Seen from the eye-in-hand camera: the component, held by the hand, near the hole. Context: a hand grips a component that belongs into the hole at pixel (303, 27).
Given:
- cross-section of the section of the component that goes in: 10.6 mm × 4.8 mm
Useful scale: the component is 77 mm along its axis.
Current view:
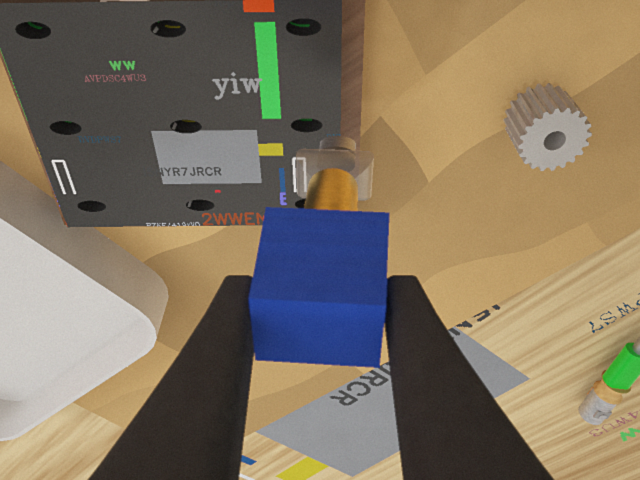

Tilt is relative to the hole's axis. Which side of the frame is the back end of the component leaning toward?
Left
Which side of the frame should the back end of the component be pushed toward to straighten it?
Right
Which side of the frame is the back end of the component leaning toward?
Left
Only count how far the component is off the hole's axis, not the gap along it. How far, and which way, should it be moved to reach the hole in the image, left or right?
10.5 mm left
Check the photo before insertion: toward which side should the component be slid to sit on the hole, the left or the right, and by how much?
The left, 10.5 mm
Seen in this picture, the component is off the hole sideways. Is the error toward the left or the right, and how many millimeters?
Toward the right, 10.5 mm
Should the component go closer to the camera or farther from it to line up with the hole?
Closer
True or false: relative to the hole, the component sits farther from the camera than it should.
True
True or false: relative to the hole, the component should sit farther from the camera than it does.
False
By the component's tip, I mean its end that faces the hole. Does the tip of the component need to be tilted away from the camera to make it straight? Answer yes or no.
no
